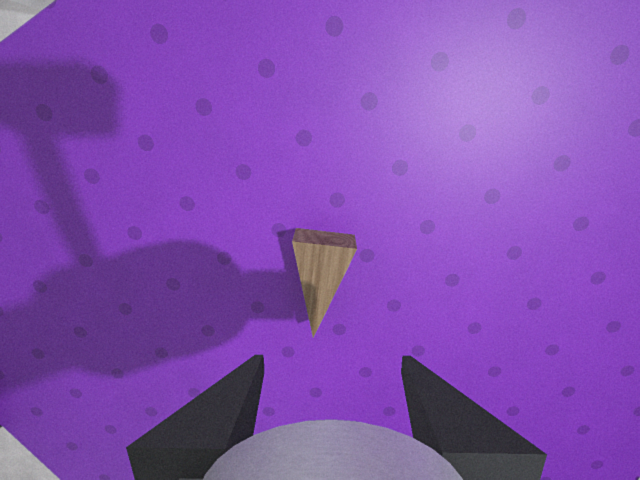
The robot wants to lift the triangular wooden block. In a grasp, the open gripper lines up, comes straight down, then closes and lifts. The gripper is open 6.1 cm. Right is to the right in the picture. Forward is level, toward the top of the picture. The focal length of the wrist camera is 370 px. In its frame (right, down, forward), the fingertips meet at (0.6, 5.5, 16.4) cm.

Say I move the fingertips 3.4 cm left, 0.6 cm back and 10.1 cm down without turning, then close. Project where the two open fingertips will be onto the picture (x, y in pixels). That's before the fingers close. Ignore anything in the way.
(241, 273) and (327, 273)

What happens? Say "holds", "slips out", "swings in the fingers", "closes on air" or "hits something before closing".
hits something before closing

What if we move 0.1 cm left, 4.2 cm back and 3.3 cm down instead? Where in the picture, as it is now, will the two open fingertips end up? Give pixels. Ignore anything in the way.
(276, 383) and (384, 384)

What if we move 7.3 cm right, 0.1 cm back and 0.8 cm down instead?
(423, 356) and (558, 357)
